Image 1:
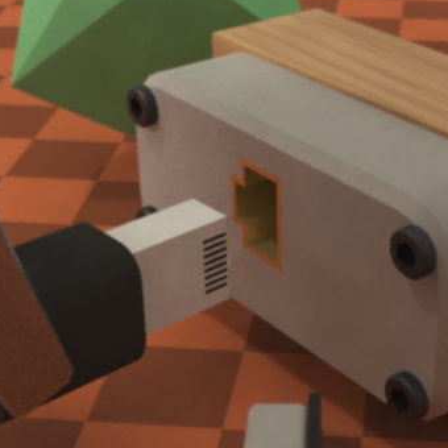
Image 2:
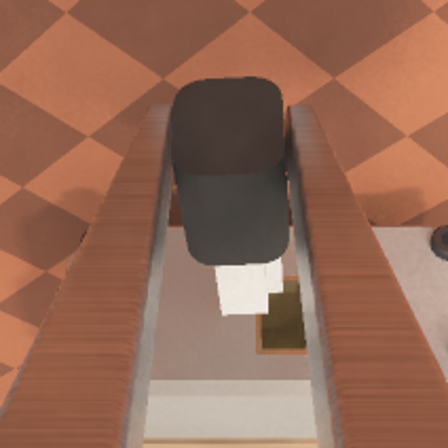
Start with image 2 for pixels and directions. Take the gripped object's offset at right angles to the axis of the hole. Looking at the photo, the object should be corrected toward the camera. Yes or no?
No
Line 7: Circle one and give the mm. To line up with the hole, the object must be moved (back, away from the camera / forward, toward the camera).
Back, away from the camera, 2.2 mm
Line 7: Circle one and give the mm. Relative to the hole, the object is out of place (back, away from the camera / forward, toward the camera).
Forward, toward the camera, 2.2 mm
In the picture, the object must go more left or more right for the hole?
More right
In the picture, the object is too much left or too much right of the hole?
Too much left
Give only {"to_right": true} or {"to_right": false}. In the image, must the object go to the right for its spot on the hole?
{"to_right": true}
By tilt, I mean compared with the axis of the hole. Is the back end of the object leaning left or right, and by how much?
Left, 4.1°
